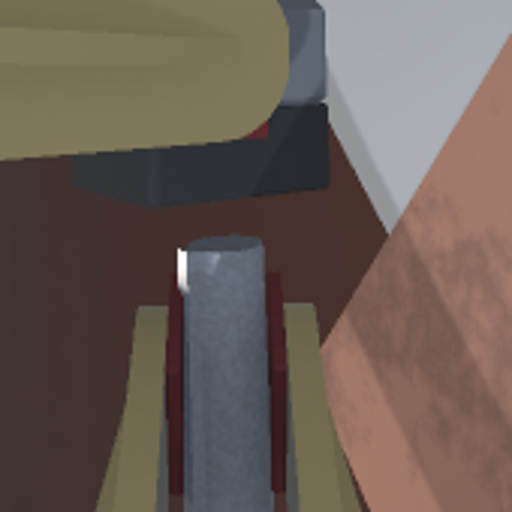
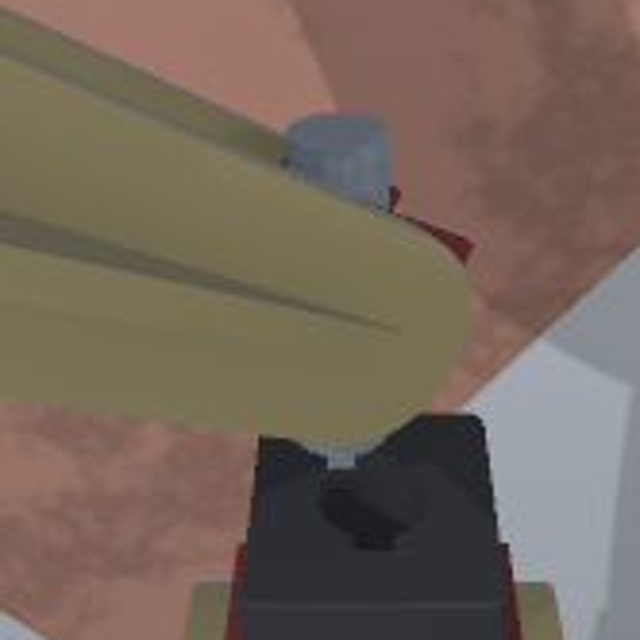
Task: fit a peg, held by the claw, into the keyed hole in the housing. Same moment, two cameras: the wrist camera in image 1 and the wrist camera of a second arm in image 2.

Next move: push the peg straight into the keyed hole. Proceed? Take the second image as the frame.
Not yet. Swing the peg's tail end 2 degrees toward the viewer, pivoting on its tip. Roll it 2 degrees clockwise, as seen from its tail end. Shift the peg 3.1 mm to the right and 2.3 mm toward the viewer. Then slide it straight in.
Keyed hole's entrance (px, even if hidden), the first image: [198, 187]
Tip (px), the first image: [225, 243]
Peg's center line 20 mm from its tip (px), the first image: [231, 415]
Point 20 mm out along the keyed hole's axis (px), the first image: [198, 354]
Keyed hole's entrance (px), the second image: [372, 498]
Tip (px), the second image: [340, 426]
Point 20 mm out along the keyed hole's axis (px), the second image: [372, 322]
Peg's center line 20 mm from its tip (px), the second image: [339, 244]
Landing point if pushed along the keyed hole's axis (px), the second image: [341, 482]
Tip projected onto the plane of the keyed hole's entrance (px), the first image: [225, 188]
